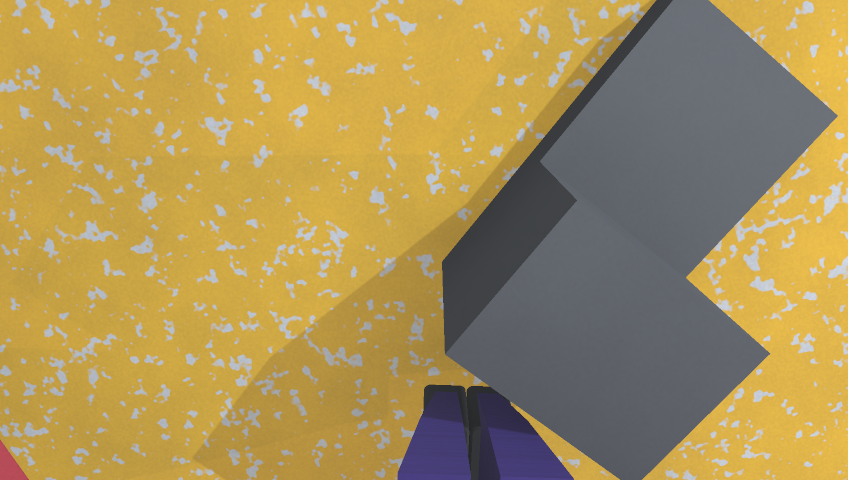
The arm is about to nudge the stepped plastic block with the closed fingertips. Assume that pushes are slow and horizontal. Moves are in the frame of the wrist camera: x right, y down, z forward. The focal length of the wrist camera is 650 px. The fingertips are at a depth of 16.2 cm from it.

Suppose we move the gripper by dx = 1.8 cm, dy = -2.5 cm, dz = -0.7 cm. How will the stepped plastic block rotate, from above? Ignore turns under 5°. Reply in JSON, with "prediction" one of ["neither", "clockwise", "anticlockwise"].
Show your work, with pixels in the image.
The push goes from [464, 413] to [543, 318].
In the image, it goes mostly up.
The center of mass is at [601, 255]. Projected to the push's height, it's at [596, 248].
The push's line passes through the center of mass.
Pushing up, through the center of mass, slides it with almost no turn.
Answer: {"prediction": "neither"}

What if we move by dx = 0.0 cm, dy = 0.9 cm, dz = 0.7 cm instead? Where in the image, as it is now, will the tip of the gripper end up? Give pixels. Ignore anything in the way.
[462, 441]
